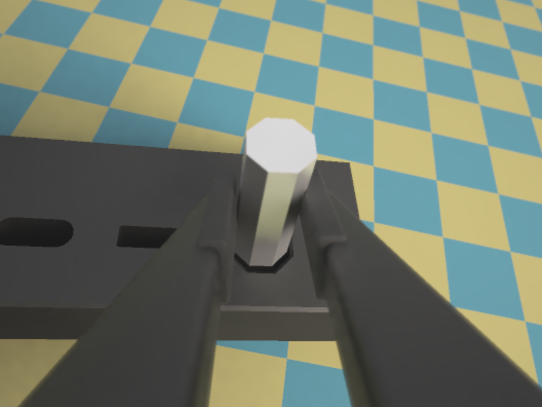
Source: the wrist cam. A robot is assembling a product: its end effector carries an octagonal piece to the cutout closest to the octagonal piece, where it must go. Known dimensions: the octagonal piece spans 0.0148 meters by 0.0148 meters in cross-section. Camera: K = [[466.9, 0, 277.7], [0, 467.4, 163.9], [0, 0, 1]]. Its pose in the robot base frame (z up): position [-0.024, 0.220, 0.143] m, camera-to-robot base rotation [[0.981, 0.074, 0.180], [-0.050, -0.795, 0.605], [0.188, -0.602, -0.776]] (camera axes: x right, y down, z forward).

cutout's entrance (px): (260, 242)
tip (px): (259, 241)
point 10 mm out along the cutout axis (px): (266, 224)
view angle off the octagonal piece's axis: 29.0 deg
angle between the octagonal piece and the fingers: 55.4 deg
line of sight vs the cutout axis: 29.4 deg
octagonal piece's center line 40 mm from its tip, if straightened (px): (289, 153)
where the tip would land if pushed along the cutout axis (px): (259, 244)

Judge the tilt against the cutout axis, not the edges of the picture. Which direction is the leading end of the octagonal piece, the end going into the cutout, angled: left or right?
right

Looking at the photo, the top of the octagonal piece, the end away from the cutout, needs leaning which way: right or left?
right

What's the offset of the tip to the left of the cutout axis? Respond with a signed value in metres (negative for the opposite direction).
0.0002

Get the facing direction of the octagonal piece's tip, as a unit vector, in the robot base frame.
[0.05, 0.00, -1.00]

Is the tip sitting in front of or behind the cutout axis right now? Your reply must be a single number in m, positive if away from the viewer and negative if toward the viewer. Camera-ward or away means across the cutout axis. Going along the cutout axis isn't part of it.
-0.0008

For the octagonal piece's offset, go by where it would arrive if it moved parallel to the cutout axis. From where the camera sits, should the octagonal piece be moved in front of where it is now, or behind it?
behind

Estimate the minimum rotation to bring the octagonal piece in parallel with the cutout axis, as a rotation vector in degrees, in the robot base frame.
[0, 3, 0]

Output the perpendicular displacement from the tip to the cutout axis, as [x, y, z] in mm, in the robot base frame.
[0.5, 0.6, 0.0]
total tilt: 3.0 deg
